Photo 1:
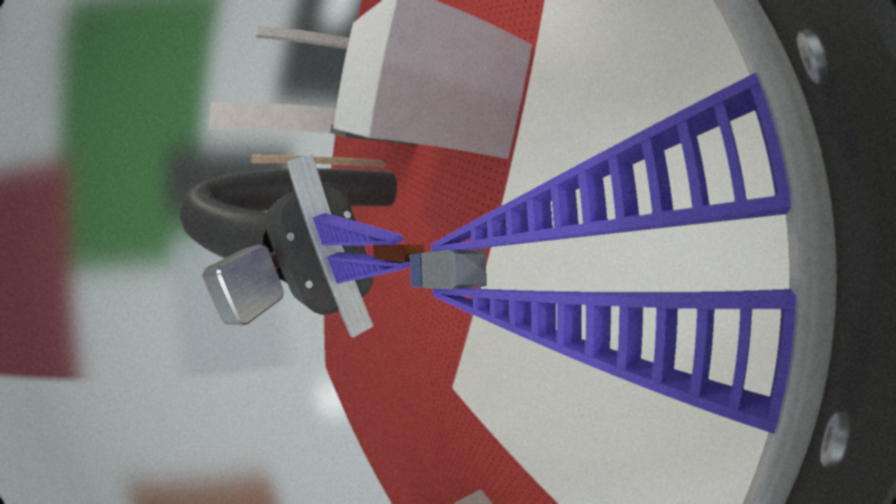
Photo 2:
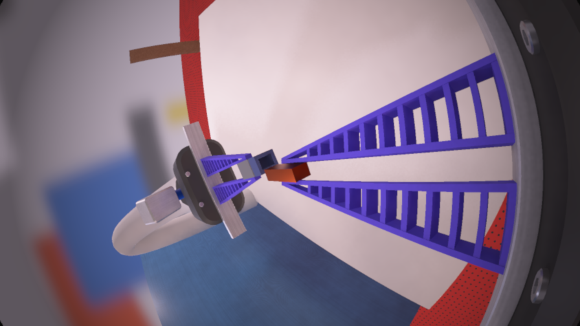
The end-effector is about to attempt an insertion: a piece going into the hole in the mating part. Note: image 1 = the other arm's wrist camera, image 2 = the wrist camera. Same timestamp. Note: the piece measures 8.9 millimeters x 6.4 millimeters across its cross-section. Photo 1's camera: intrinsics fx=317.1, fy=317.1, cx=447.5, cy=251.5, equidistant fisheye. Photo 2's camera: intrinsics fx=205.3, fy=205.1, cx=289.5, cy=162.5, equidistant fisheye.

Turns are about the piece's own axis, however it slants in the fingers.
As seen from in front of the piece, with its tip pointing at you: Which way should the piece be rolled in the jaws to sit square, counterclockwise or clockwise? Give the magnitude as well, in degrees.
20° counterclockwise

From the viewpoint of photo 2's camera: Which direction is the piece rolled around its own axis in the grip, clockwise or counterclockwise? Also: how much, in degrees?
20° counterclockwise

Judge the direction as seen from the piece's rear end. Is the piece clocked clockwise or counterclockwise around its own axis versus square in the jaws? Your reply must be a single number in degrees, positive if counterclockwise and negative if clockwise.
20

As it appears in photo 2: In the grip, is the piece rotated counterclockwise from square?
Yes
